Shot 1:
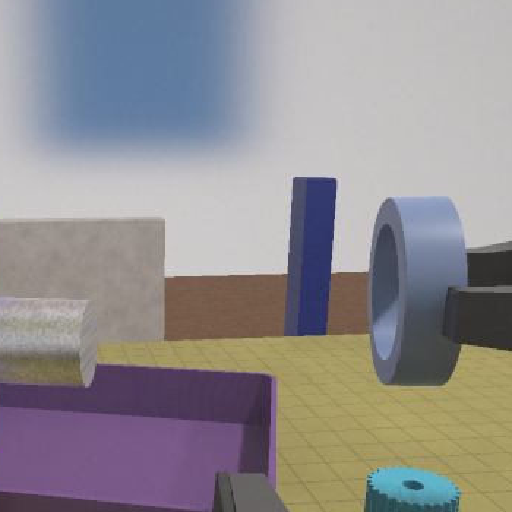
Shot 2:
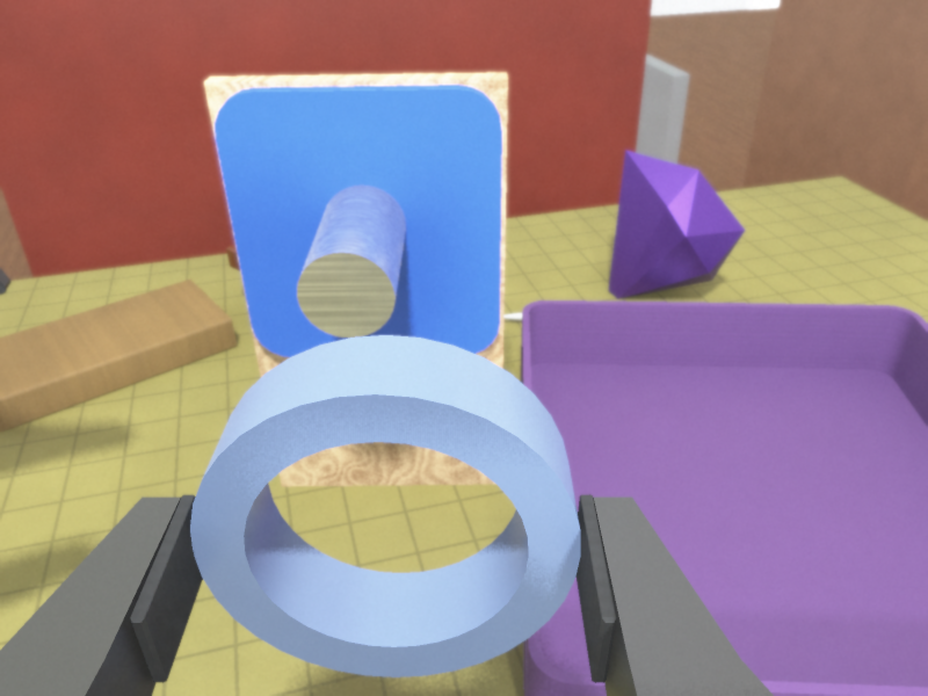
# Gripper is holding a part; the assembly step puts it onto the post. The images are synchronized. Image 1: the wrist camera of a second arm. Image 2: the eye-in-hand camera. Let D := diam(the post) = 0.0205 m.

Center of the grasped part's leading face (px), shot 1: (384, 292)
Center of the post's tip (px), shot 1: (89, 343)
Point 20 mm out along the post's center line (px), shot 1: (174, 346)
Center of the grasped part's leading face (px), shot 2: (395, 483)
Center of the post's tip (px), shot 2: (345, 296)
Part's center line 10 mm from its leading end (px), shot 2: (388, 541)
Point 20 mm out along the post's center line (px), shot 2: (332, 348)
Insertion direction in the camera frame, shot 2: [0.00, -0.55, 0.84]
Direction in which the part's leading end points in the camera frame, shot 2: [0.00, -0.52, 0.86]
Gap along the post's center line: 68.4 mm
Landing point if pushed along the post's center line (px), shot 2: (420, 248)
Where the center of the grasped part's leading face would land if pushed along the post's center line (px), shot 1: (101, 285)
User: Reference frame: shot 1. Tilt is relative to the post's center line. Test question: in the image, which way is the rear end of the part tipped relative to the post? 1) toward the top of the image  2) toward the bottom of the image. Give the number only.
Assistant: 1
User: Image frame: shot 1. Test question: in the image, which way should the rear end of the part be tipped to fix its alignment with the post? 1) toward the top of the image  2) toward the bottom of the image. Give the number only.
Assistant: 2
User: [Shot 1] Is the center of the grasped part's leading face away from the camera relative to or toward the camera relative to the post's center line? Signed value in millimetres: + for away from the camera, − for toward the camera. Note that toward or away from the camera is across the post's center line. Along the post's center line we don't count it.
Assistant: +13.2
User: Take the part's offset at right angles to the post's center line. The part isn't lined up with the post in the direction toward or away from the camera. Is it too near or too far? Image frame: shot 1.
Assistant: Too far
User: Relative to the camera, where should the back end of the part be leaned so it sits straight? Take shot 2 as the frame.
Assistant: Away from the camera
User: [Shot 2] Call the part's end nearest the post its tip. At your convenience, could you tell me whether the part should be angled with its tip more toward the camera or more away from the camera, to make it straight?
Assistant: Toward
